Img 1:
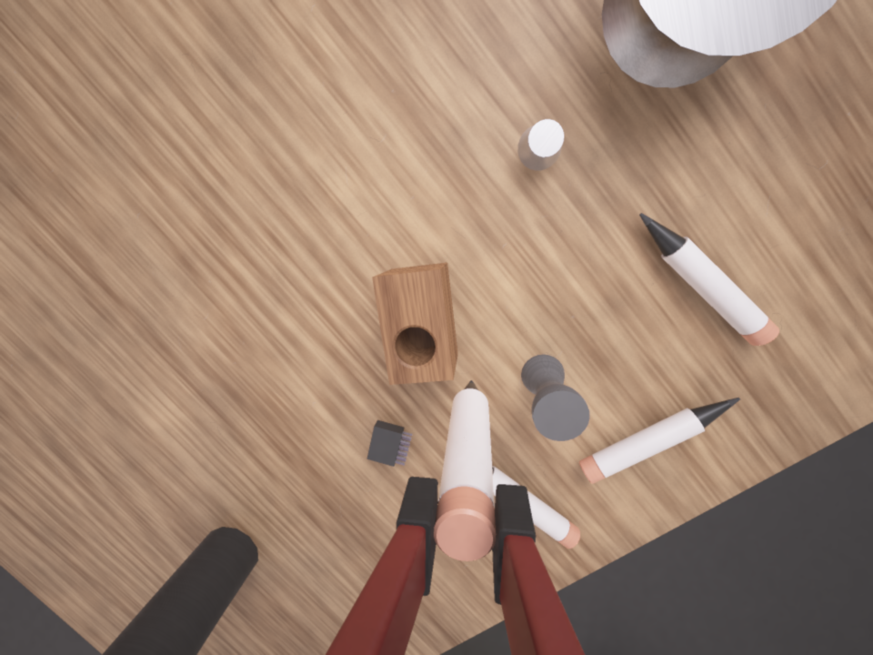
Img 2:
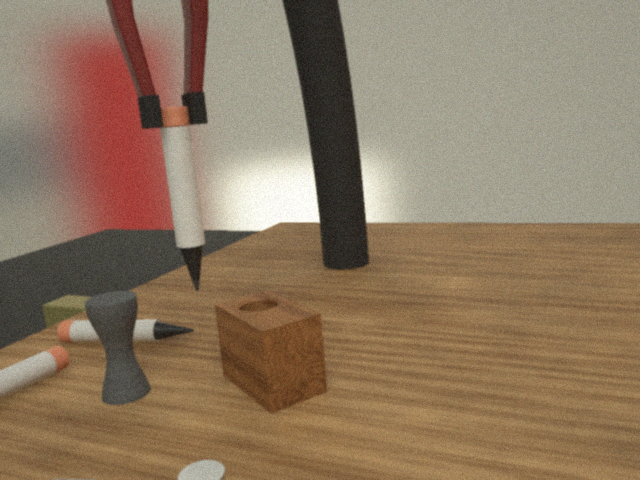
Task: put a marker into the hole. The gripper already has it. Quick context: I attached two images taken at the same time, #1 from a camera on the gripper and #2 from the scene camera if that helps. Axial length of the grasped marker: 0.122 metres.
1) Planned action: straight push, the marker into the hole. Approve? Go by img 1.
No. Move the marker 40 mm left and 7 mm to the near side. Then slide it straight in.
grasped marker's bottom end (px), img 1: (471, 381)
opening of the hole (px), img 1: (414, 347)
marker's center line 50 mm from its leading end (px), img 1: (469, 421)
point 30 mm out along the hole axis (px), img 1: (406, 362)
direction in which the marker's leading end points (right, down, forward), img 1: [0.11, -0.24, 0.96]
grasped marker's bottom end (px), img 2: (197, 290)
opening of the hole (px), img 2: (258, 304)
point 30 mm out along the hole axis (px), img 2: (253, 262)
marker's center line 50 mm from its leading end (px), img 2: (187, 218)
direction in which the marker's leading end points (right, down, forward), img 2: [0.08, 0.97, 0.22]
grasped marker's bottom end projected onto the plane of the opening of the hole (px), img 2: (199, 309)
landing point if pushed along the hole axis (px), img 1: (471, 373)

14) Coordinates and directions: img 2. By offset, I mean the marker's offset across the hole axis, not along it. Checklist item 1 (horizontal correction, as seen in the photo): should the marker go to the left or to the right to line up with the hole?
Right

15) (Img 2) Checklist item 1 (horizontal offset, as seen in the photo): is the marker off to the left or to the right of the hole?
Left
